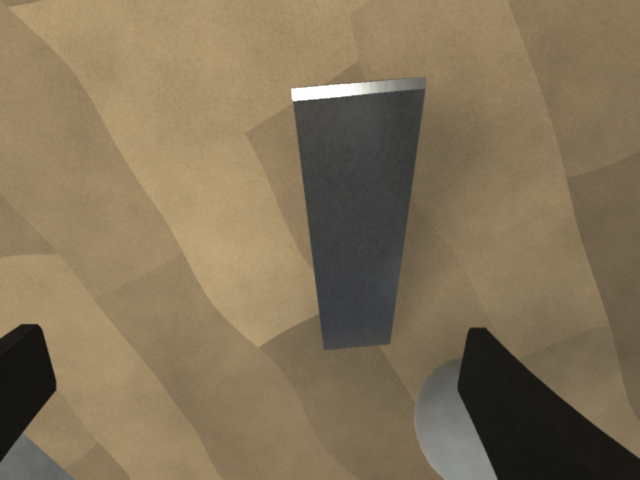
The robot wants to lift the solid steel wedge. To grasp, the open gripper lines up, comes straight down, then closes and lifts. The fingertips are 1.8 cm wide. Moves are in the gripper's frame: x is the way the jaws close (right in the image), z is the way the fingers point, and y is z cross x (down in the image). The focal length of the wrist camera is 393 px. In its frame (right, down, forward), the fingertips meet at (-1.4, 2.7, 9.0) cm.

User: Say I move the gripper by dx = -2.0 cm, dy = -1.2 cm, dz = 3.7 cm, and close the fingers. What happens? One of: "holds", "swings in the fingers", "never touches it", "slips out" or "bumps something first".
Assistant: bumps something first

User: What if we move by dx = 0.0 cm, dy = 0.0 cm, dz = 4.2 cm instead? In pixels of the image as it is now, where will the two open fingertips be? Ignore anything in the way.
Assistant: (128, 272) and (416, 276)
